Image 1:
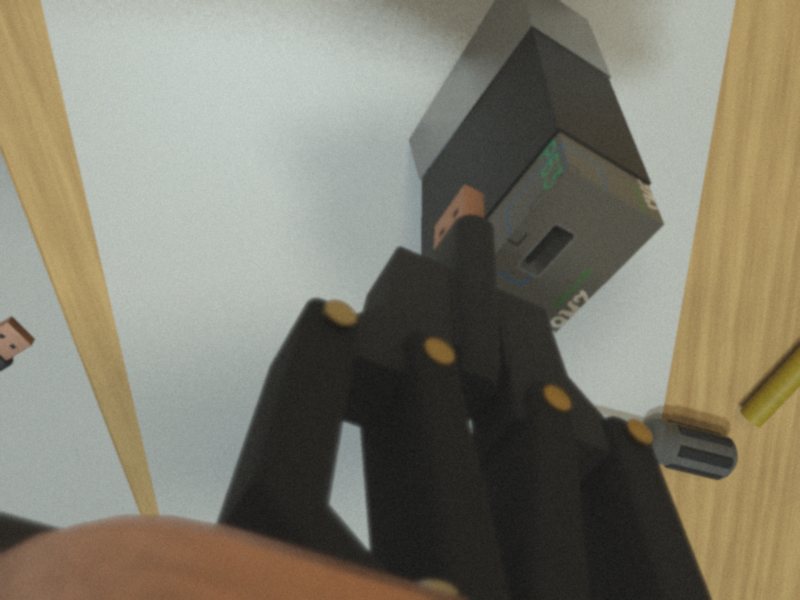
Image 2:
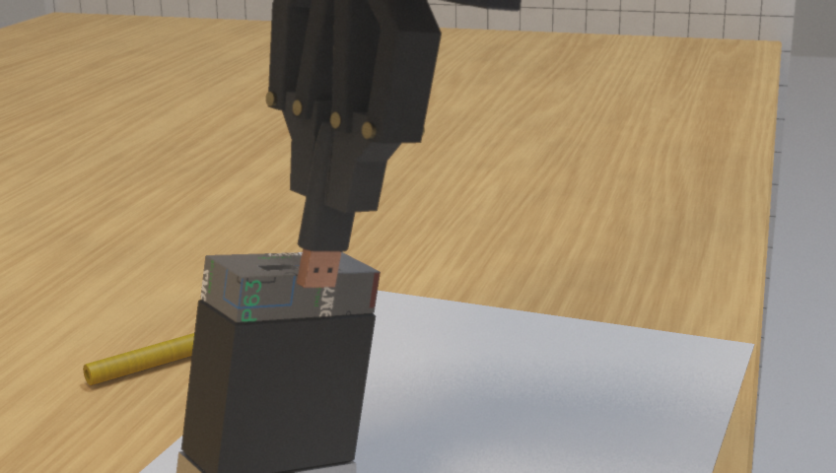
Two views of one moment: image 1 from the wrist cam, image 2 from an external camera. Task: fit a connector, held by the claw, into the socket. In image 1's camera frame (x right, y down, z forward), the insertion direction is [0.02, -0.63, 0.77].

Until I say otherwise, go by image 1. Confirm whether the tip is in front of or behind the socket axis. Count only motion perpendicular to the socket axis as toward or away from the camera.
in front

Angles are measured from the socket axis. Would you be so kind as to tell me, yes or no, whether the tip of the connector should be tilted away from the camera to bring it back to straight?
Yes

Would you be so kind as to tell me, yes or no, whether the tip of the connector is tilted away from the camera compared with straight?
No

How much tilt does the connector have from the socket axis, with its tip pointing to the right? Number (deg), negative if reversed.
2.3

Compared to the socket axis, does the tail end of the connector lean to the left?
yes

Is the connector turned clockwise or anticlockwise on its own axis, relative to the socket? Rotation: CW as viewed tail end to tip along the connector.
anticlockwise

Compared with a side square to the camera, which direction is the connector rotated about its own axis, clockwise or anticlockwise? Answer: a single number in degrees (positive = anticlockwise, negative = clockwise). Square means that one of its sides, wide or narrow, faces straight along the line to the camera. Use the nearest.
-29.8

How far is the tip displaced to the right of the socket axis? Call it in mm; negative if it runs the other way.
-16.5

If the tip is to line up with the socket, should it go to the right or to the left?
right
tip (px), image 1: x=458, y=210
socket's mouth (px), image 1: x=546, y=250
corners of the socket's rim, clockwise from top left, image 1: x=555, y=223, x=575, y=235, x=537, y=276, x=517, y=266
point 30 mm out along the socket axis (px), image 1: x=565, y=350
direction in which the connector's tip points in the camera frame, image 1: [0.05, -0.66, 0.75]
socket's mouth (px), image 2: x=278, y=267
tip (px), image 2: x=315, y=285
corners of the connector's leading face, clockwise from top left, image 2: x=295, y=283, x=326, y=283, x=335, y=287, x=304, y=288
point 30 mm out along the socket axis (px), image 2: x=290, y=177
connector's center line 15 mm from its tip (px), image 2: x=324, y=239
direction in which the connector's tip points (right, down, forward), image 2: [-0.20, 0.96, 0.20]
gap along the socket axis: 0.5 mm
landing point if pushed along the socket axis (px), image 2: x=315, y=287
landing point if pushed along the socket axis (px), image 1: x=458, y=208

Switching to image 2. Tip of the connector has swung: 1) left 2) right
1

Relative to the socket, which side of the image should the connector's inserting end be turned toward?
Right

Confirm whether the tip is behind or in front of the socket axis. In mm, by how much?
17.2 mm in front

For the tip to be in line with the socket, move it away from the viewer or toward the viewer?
away
